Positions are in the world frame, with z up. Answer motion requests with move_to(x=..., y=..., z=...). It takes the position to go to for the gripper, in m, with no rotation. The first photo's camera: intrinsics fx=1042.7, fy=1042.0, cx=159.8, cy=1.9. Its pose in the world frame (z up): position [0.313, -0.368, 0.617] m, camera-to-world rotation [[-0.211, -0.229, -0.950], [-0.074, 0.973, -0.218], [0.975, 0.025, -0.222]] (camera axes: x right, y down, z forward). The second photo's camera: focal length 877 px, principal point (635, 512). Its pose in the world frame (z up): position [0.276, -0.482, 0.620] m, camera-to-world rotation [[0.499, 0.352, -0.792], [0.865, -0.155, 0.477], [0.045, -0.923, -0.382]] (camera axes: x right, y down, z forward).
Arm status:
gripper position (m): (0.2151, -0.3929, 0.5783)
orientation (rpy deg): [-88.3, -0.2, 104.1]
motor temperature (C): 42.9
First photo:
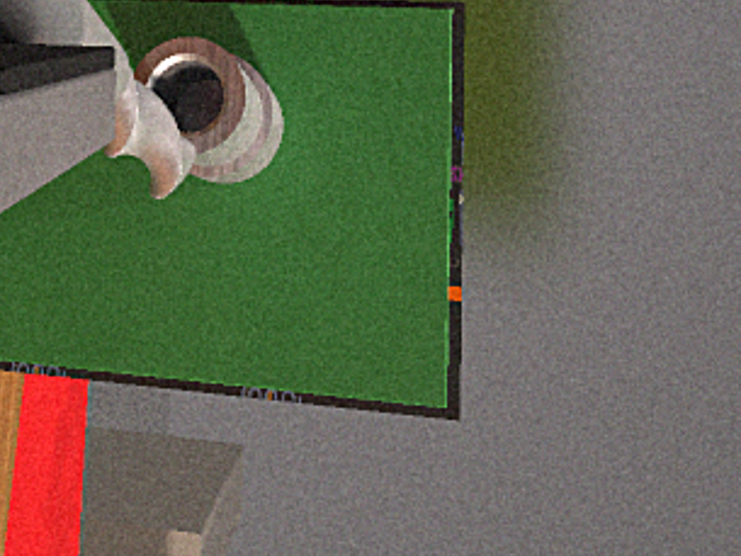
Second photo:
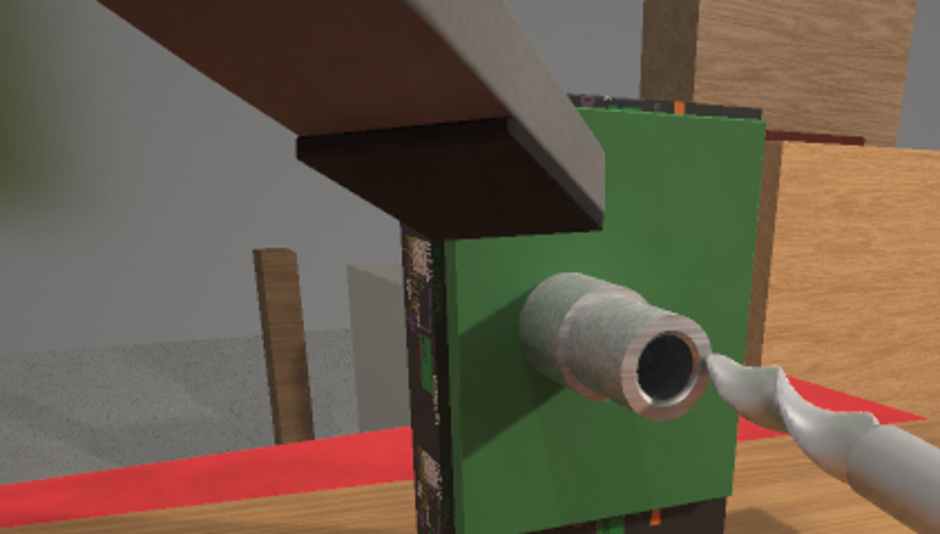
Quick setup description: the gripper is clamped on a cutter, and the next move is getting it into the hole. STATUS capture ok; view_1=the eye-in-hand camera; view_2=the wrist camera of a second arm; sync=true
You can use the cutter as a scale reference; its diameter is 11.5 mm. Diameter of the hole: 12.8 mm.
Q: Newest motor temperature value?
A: 42.9 C
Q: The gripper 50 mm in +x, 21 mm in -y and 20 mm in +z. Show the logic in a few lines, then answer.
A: Now at (0.2151, -0.3929, 0.5783)
Move by (0.0500, -0.0210, 0.0200)
x: 0.2151 + 0.0500 = 0.2651
y: -0.3929 - 0.0210 = -0.4139
z: 0.5783 + 0.0200 = 0.5983
Answer: move_to(x=0.2651, y=-0.4139, z=0.5983)
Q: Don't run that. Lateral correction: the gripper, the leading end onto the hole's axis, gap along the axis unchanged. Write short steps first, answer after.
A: Now at (0.2151, -0.3929, 0.5783)
Move by (0.0000, -0.0131, 0.0013)
x: 0.2151 + 0.0000 = 0.2151
y: -0.3929 - 0.0131 = -0.4060
z: 0.5783 + 0.0013 = 0.5796
Answer: move_to(x=0.2151, y=-0.4060, z=0.5796)
